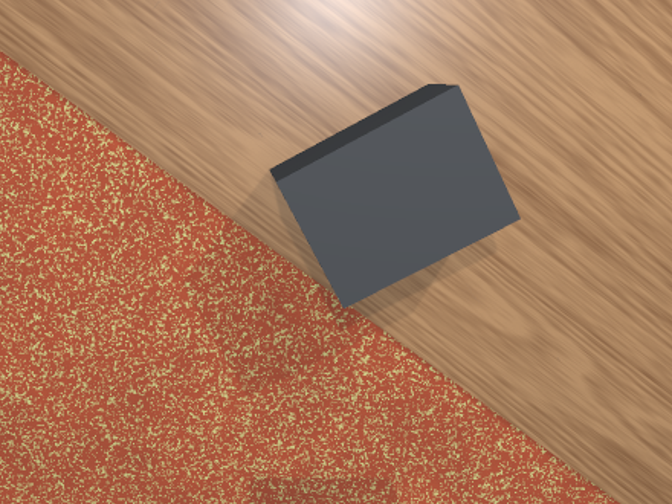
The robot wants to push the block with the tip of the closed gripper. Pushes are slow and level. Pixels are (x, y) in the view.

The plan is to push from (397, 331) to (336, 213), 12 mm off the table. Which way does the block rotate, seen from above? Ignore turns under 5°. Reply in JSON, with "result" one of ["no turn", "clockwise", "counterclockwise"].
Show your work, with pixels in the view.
In the view, it goes mostly up.
The center of mass is at (387, 192). Projected to the push's height, it's at (382, 189).
The push's line passes left of the center of mass.
Pushing up, left of the center of mass, turns it clockwise.
Answer: {"result": "clockwise"}
